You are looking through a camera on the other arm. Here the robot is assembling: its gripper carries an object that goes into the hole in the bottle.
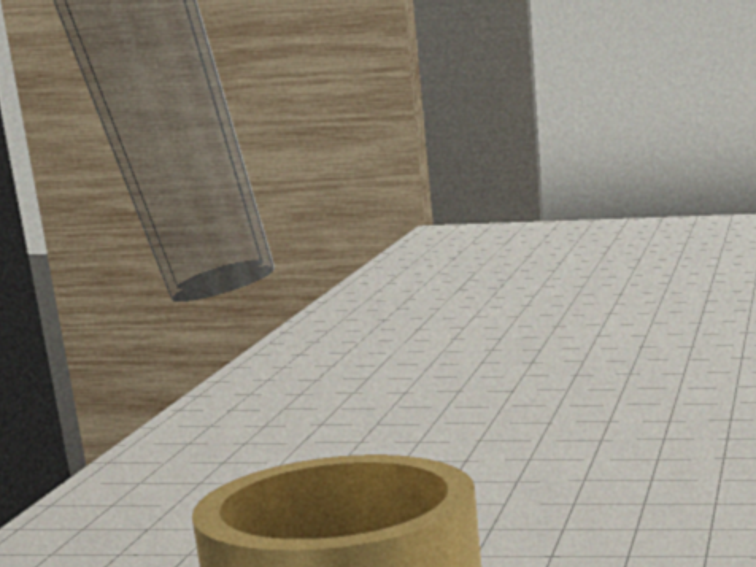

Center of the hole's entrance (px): (334, 498)
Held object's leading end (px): (223, 283)
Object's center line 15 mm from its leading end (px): (162, 105)
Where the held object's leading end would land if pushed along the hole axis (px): (243, 423)
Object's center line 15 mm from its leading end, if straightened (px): (196, 98)
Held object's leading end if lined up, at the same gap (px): (314, 335)
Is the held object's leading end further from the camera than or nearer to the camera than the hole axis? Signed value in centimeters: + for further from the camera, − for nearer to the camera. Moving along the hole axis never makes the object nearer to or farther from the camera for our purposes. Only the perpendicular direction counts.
+2.34
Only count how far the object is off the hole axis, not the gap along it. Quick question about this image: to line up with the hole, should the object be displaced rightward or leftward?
It should be displaced rightward.
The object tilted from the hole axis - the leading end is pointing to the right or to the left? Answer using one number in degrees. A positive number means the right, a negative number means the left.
+10.8
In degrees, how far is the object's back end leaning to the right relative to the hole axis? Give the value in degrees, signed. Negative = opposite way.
-10.8
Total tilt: 10.8 deg
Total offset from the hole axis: 2.43 cm
